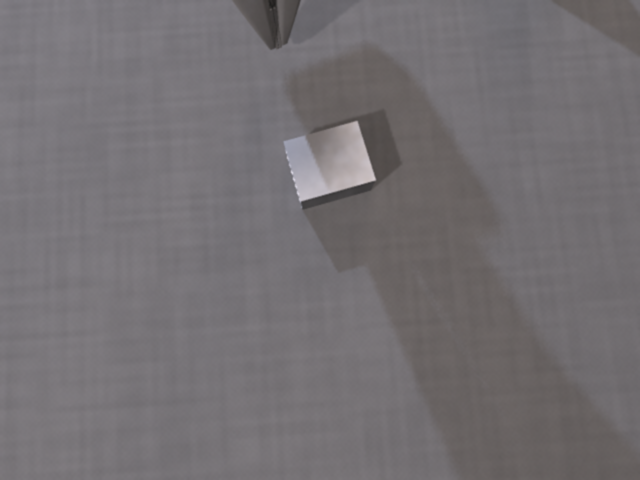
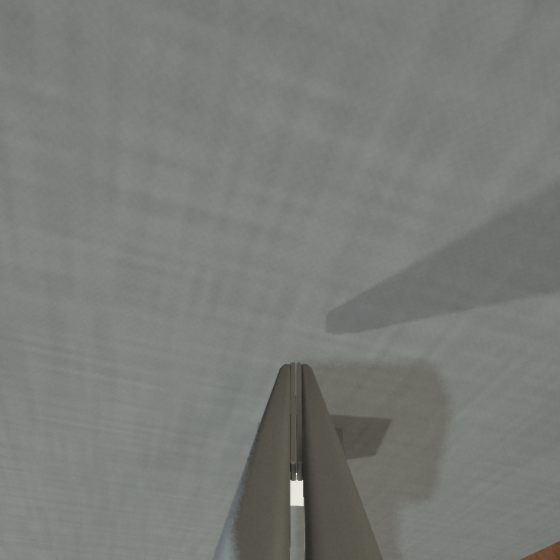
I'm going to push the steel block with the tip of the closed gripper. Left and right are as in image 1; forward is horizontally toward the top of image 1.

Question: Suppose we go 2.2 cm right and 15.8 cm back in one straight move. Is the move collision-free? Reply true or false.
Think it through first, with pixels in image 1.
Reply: Path of the gripper's tip: (275, 40) to (327, 419)
Height above the table: 1.2 cm to 1.2 cm
After 4.3 cm, a finger hits the steel block at (283, 142).
Answer: false
